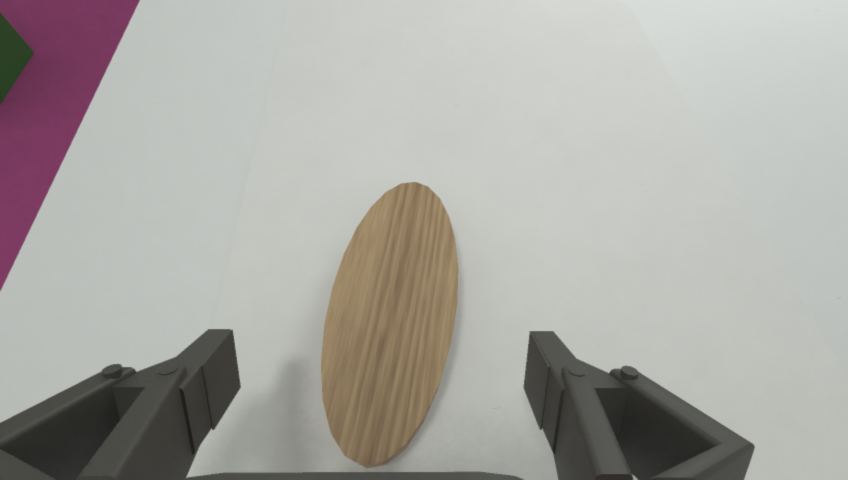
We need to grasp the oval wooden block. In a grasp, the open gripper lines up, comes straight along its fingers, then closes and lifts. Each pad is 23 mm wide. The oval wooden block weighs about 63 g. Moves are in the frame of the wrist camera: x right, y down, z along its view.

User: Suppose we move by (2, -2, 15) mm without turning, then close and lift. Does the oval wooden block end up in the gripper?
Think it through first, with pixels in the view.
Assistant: Open fingertips: (259, 342) and (520, 343)
Their height above the table: 33 mm
Way in: clear.
Between the pads: nothing. They close 8 mm to the side of it.
Answer: No.

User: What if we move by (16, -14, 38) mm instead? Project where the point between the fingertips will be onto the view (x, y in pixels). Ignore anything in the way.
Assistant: (427, 303)

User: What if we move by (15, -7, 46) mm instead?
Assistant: (425, 315)

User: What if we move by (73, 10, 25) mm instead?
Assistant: (567, 365)
